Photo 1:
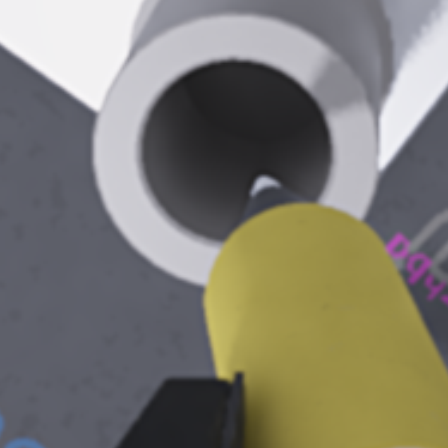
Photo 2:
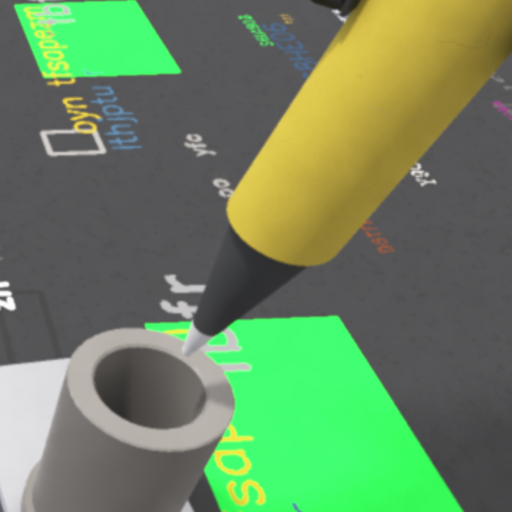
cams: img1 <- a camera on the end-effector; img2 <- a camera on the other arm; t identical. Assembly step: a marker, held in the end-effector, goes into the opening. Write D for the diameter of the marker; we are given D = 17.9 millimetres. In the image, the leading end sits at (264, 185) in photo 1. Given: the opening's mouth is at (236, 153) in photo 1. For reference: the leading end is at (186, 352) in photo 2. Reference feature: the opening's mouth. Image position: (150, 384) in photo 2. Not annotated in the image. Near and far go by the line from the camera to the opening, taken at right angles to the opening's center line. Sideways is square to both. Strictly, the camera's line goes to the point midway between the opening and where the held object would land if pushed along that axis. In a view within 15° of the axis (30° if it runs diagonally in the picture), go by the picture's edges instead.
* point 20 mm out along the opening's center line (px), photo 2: (178, 314)
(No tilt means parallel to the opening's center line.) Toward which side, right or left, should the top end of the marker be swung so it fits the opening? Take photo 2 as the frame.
left
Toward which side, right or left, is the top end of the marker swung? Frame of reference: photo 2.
right
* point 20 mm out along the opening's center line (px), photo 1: (222, 207)
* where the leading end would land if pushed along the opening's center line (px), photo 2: (167, 394)
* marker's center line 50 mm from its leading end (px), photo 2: (343, 143)
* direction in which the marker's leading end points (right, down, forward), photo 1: [-0.16, -0.18, 0.97]
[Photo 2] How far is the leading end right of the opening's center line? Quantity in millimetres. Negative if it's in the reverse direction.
4
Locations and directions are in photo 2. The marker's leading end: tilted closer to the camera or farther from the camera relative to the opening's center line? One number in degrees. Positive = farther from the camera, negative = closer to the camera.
3
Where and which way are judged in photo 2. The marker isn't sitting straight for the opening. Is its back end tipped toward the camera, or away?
Toward
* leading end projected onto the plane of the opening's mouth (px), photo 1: (270, 152)
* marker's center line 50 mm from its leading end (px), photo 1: (324, 362)
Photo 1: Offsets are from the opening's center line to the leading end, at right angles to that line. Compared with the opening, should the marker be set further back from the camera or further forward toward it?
Further back
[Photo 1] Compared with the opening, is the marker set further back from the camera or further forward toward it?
Further forward
